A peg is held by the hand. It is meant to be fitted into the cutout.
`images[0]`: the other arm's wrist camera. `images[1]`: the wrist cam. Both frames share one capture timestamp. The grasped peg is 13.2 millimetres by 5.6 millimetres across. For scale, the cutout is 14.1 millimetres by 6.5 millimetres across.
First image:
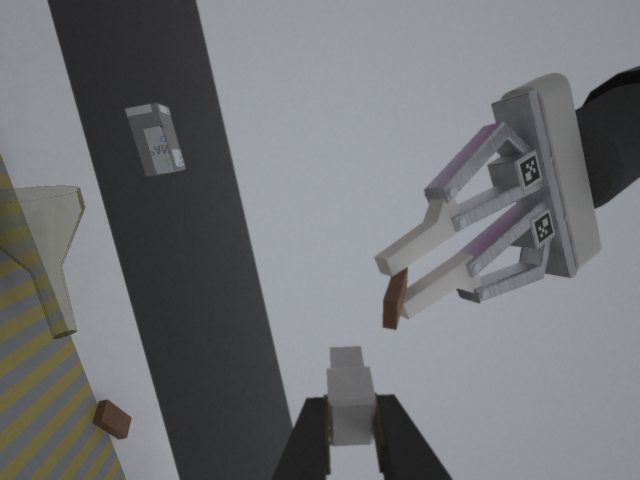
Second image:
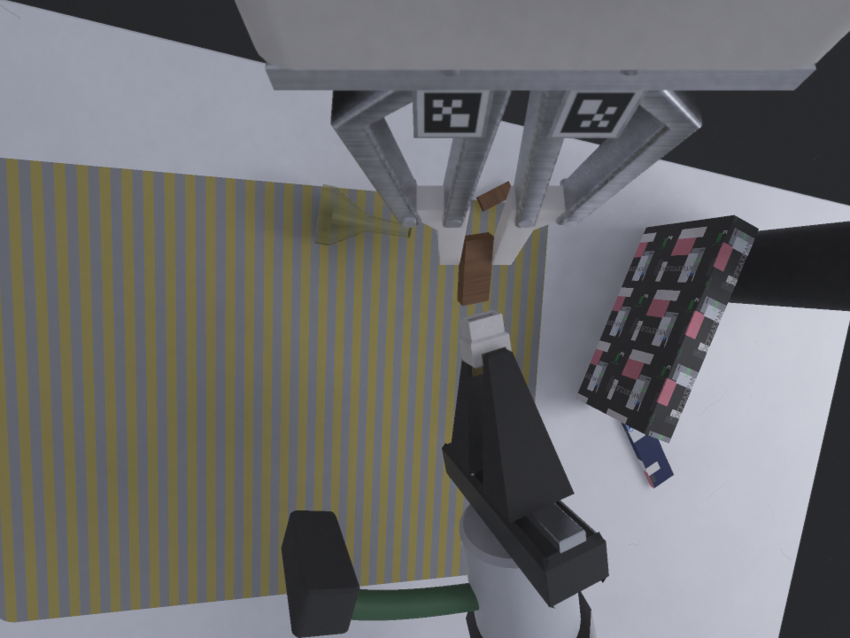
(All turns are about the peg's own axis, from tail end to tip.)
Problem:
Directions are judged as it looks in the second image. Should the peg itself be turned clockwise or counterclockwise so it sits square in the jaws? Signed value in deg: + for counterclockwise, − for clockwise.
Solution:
-21
